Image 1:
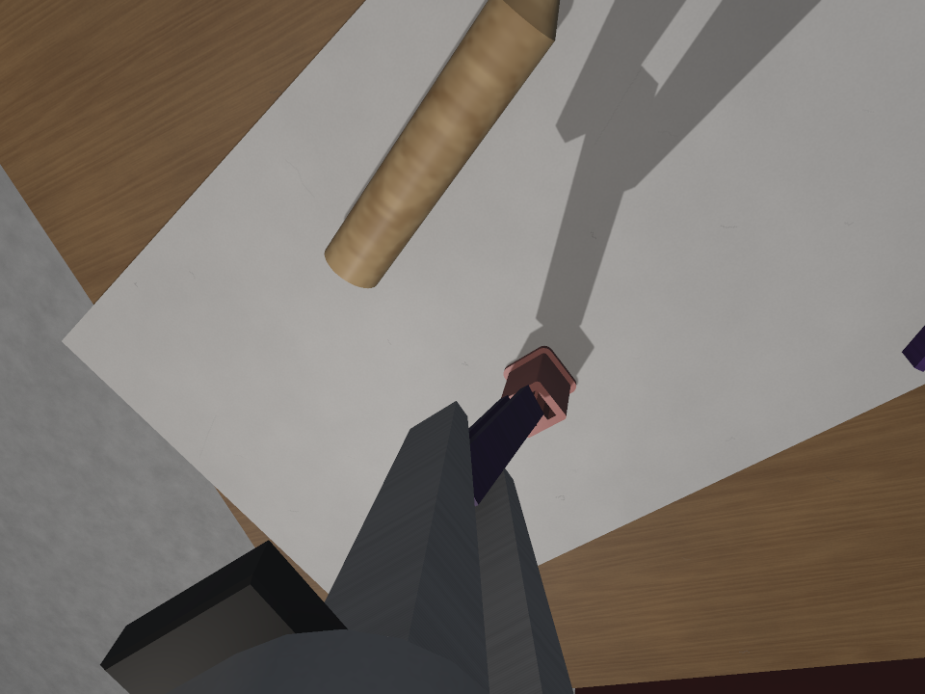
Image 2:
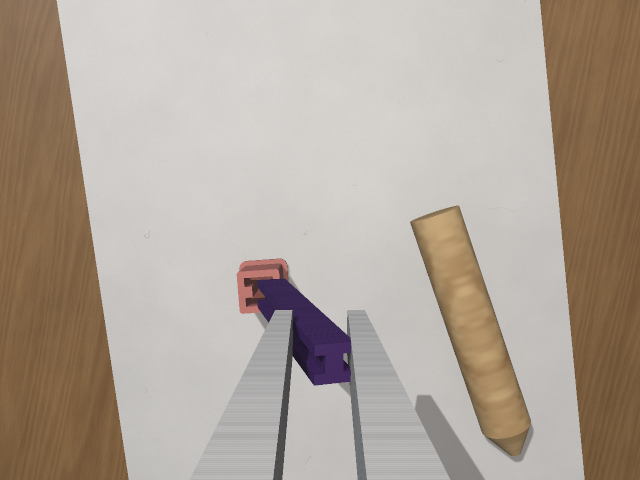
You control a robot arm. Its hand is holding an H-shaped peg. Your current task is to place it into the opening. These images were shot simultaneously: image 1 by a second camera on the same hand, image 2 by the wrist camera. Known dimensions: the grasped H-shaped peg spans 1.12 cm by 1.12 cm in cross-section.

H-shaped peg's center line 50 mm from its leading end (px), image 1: (481, 451)

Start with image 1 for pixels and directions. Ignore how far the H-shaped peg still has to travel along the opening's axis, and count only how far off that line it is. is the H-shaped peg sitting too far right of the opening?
no
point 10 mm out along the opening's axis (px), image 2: (256, 295)
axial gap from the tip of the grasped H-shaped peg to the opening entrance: 5 mm
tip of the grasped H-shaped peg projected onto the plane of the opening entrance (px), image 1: (523, 398)

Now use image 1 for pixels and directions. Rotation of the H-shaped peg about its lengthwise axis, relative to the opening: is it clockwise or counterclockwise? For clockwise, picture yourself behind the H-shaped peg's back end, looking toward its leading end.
clockwise

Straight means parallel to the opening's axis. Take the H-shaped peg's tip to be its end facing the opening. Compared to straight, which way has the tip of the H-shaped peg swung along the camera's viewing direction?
Away from the camera

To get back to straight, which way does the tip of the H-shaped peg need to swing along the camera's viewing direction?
Toward the camera
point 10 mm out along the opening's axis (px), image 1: (528, 426)
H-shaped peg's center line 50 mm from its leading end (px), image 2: (304, 330)
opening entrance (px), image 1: (532, 410)
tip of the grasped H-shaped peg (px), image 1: (522, 406)
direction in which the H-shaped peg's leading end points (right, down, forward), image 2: [-0.29, -0.15, 0.94]

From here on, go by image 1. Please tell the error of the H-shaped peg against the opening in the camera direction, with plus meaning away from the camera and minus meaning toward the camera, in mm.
-4 mm

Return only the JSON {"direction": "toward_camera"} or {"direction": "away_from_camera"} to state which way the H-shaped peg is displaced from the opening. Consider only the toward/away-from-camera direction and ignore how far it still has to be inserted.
{"direction": "toward_camera"}
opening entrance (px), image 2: (259, 291)

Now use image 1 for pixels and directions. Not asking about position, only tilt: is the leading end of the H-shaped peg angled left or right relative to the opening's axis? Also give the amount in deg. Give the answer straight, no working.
right, 8 degrees

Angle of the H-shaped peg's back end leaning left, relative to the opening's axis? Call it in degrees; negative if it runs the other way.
8
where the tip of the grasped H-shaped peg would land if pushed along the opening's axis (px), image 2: (272, 290)
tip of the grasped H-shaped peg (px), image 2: (271, 292)
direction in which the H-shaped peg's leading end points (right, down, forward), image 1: [0.30, -0.16, 0.94]

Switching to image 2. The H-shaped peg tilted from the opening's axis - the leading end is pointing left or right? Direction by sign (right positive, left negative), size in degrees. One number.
-17

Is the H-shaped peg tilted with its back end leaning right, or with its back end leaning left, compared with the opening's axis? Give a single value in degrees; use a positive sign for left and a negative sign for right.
-17
